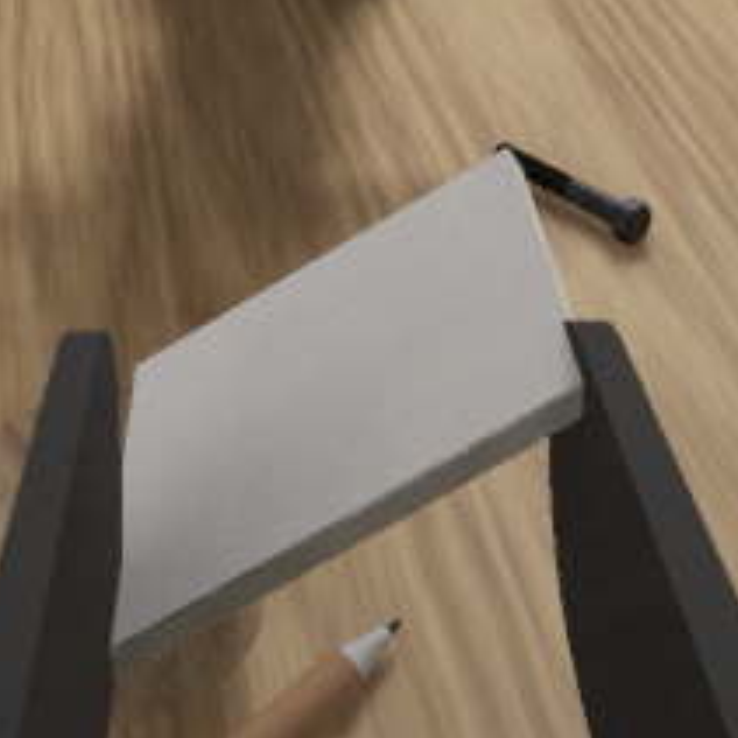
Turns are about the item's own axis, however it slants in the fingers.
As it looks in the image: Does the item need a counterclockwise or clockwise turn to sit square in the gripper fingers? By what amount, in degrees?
Clockwise, 31°

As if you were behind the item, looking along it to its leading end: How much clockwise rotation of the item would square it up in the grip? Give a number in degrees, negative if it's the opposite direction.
+31
